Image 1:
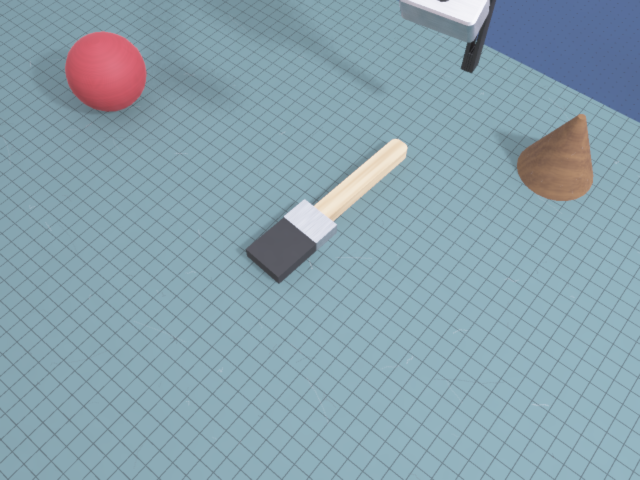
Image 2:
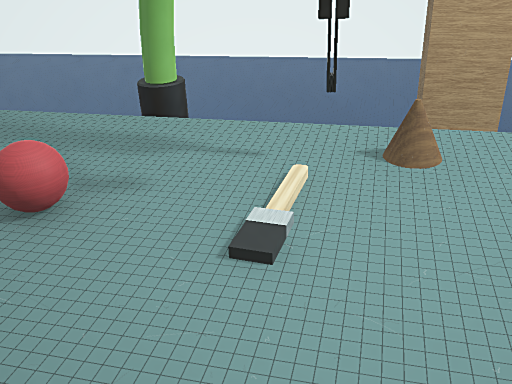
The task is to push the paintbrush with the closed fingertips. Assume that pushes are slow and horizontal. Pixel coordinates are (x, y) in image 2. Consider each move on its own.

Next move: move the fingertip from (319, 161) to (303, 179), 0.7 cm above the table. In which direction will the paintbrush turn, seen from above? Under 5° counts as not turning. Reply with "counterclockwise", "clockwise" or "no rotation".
no rotation

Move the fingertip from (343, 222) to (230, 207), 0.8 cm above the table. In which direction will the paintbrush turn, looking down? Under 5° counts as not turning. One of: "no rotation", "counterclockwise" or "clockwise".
clockwise

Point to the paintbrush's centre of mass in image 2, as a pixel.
(275, 213)
